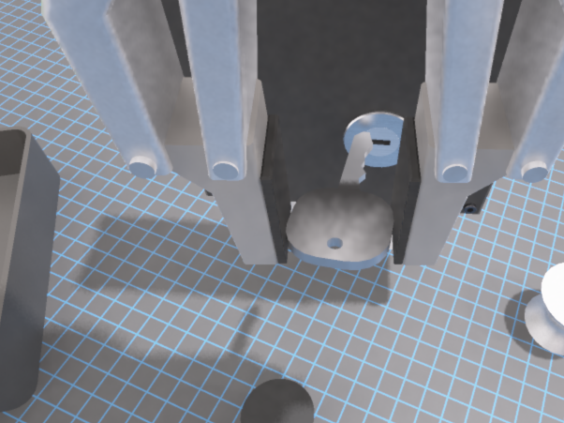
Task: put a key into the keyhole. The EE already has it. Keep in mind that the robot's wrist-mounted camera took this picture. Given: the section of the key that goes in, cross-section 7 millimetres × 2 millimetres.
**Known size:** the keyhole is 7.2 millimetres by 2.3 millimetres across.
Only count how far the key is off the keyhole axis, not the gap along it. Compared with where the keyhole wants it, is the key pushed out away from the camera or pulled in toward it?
Pulled in

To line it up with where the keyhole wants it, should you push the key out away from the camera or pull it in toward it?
Push out

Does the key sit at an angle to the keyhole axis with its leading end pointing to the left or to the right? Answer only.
right

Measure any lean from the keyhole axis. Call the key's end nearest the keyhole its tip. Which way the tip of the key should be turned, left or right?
It should be turned to the left.

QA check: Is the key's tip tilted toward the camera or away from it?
The tip is tilted 10° away from the camera.

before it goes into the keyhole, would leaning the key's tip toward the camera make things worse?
no
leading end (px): (366, 134)
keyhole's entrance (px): (379, 142)
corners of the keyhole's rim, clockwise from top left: (369, 138), (390, 140), (390, 145), (368, 143)
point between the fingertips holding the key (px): (340, 234)
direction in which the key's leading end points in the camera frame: [0.17, -0.70, 0.69]
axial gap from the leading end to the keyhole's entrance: 2.6 mm
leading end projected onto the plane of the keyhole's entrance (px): (366, 129)
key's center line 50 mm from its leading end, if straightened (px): (360, 266)
